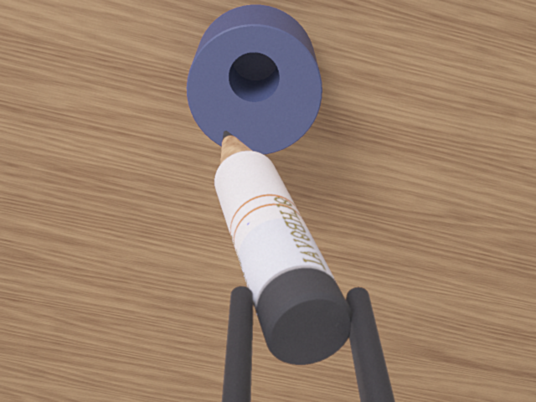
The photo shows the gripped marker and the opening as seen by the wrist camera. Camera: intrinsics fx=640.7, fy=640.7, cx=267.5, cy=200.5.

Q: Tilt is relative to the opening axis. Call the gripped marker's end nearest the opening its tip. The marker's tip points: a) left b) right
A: a

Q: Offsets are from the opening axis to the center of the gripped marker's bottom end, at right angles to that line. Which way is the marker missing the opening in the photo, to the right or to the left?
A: It's missing it to the left.

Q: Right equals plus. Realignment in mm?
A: 9 mm

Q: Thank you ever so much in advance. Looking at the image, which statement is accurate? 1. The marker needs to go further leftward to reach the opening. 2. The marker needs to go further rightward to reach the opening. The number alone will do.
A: 2
